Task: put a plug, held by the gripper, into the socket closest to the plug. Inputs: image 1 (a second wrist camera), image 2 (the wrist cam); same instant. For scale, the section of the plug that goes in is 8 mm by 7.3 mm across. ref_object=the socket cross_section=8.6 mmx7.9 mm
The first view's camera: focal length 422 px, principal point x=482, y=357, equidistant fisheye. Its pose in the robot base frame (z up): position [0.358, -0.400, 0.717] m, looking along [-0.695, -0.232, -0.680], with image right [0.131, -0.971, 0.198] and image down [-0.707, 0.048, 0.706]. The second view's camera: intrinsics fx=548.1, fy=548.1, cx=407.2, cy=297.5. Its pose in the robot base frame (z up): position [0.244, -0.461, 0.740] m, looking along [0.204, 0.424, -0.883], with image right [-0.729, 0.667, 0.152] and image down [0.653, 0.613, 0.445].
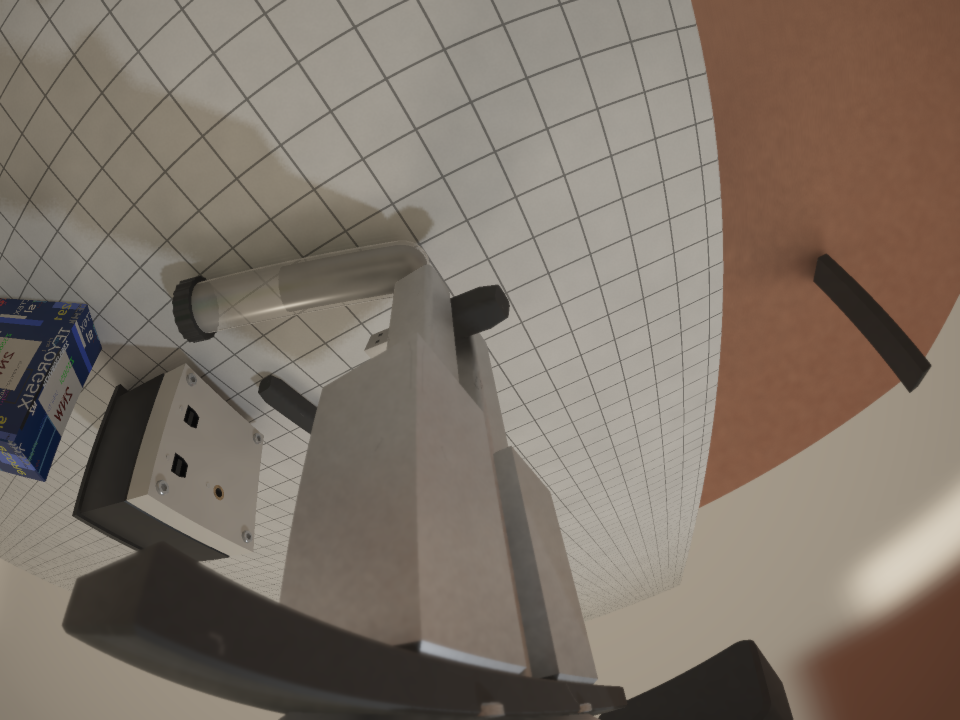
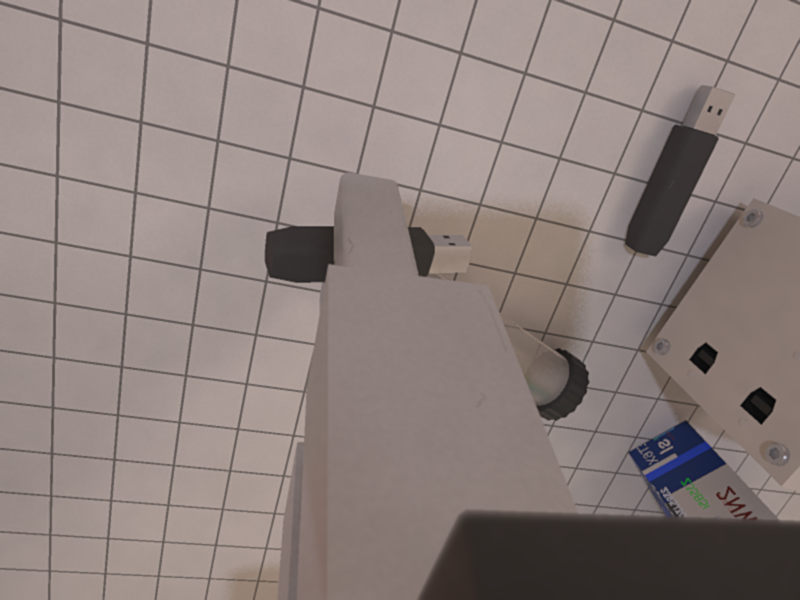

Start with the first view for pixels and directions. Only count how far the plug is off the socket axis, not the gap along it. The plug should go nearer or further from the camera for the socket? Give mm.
Nearer, 4 mm.
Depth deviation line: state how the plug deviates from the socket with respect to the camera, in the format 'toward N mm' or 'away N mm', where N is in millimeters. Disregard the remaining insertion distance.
away 4 mm
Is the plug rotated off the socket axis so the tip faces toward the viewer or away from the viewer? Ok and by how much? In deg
21 deg away
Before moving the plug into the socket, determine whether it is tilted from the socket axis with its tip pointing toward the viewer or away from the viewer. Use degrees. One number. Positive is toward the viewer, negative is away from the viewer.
-21
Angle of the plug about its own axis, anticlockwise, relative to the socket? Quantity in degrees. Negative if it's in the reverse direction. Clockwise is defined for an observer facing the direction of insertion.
-9
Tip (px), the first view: x=373, y=350
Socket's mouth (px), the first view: x=191, y=417
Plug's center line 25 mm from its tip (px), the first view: x=430, y=328
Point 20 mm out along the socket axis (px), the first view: x=223, y=404
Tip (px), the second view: x=464, y=252
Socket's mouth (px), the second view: x=704, y=357
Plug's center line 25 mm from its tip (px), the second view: x=376, y=253
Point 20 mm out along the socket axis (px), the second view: x=655, y=338
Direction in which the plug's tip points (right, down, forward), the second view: [0.90, -0.05, 0.43]
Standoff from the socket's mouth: 87 mm
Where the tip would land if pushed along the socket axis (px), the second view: x=705, y=344
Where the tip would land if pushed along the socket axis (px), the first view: x=197, y=417
